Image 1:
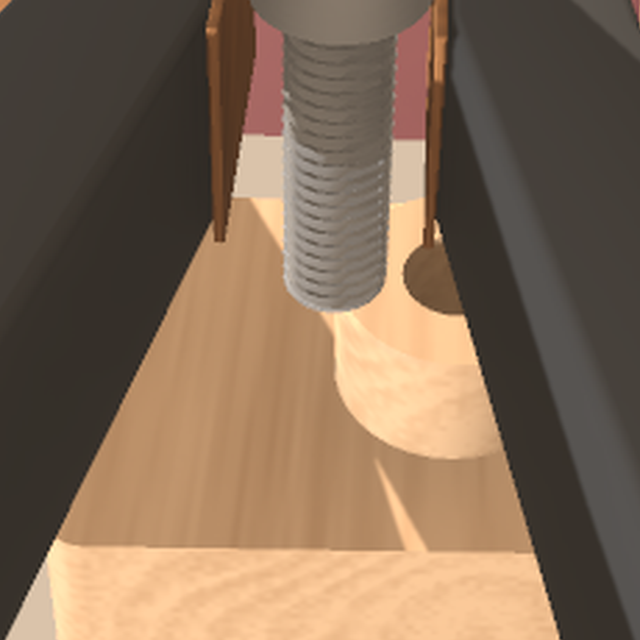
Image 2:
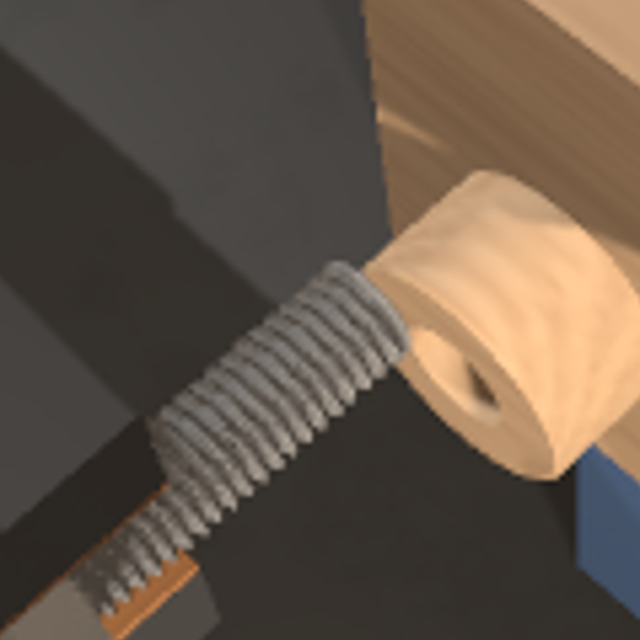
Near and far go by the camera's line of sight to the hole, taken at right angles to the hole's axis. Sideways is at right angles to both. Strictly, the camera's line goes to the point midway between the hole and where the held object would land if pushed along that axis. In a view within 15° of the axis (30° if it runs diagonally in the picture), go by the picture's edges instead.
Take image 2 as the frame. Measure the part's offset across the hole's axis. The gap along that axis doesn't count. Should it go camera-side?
No.
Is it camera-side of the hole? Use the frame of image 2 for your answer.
Yes.
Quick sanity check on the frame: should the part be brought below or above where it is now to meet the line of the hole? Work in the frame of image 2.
Below
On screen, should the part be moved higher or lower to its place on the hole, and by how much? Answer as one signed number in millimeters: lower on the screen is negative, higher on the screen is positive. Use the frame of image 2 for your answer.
-7.1 mm
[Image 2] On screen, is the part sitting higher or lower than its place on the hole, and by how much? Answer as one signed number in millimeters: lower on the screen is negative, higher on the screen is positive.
+7.1 mm
